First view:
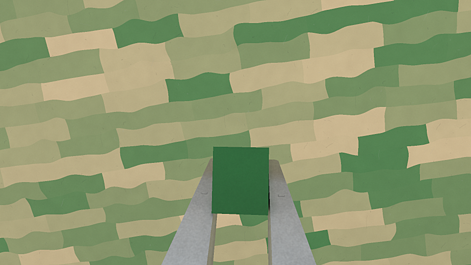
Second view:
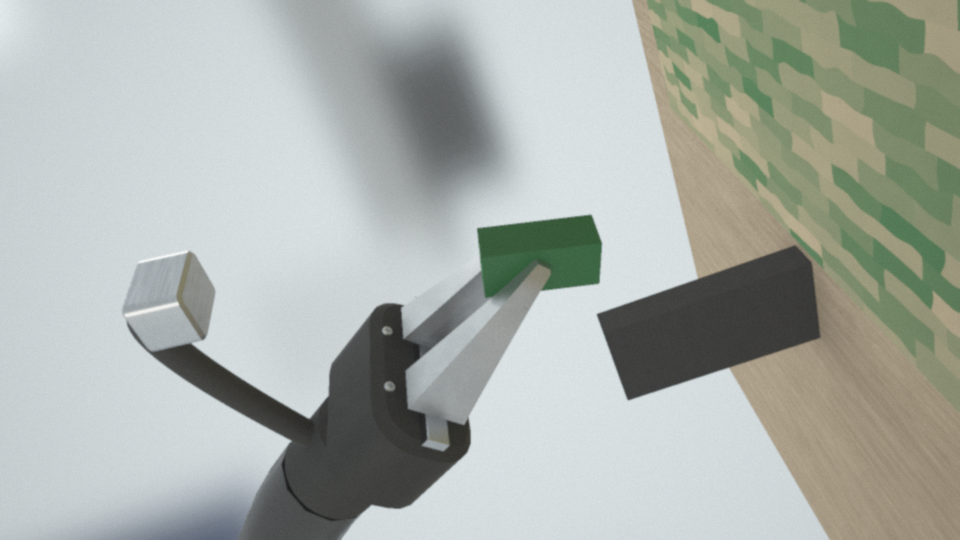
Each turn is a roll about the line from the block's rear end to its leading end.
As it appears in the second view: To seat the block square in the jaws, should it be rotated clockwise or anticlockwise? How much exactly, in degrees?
anticlockwise, 2°
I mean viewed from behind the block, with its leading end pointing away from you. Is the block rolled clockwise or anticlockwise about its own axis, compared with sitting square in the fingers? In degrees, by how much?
anticlockwise, 2°
